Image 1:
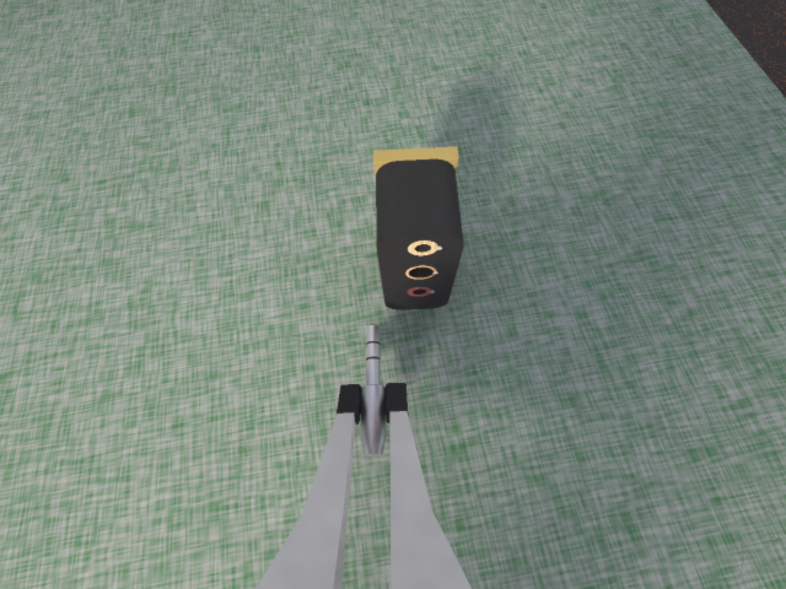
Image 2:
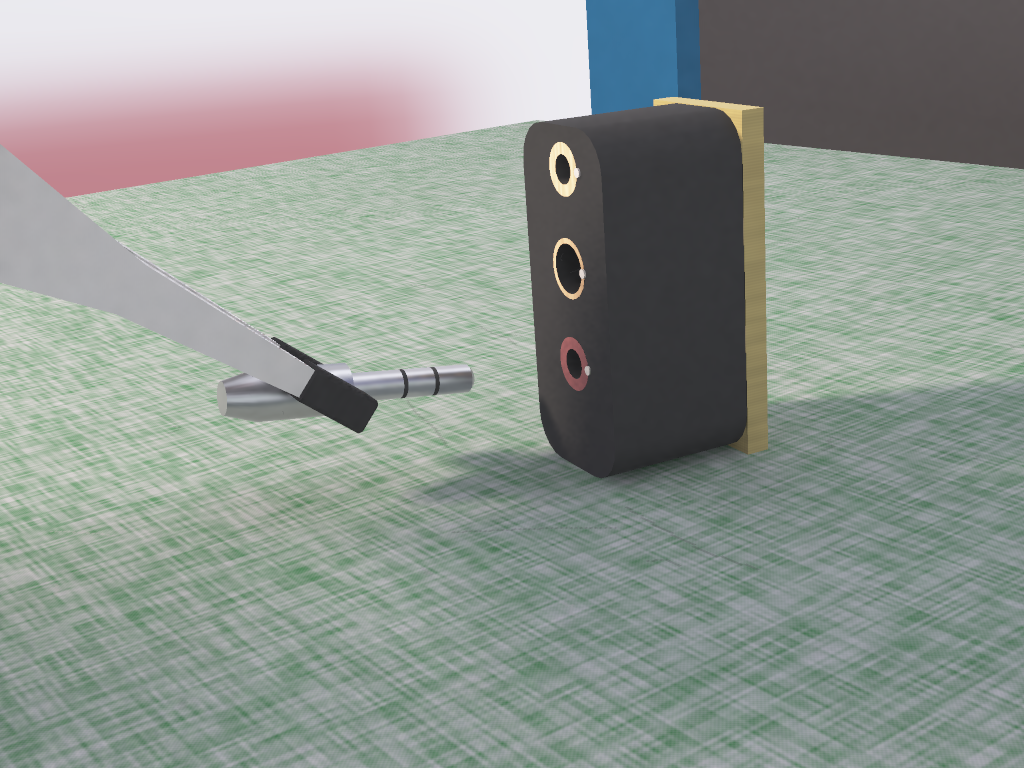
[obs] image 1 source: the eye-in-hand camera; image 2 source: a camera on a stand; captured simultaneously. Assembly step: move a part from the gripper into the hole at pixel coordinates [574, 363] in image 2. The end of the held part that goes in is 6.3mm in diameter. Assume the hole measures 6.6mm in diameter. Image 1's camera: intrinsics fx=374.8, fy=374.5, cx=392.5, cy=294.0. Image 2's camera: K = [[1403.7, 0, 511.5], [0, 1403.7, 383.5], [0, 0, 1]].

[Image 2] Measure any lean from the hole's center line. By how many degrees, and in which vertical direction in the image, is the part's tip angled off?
7° down
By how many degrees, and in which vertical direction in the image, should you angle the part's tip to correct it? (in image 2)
7° up
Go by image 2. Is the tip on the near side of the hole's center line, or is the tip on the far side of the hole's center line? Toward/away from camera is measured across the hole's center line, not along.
far side
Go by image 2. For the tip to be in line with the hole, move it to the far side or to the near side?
near side
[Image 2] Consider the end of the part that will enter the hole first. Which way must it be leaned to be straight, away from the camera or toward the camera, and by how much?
Toward the camera, 3°
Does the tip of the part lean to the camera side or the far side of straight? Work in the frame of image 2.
It leans to the far side, by 3°.
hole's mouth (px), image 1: (419, 291)
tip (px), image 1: (373, 326)
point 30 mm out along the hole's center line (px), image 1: (423, 353)
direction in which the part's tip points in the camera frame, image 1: [-0.03, -0.87, 0.50]
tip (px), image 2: (470, 378)
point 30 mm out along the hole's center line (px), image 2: (447, 392)
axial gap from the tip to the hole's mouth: 14.2 mm
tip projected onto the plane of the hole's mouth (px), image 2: (525, 365)
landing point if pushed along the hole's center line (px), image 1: (372, 298)
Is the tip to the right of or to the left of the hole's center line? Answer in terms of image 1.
left
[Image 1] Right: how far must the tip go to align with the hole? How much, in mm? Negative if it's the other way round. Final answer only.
22.7
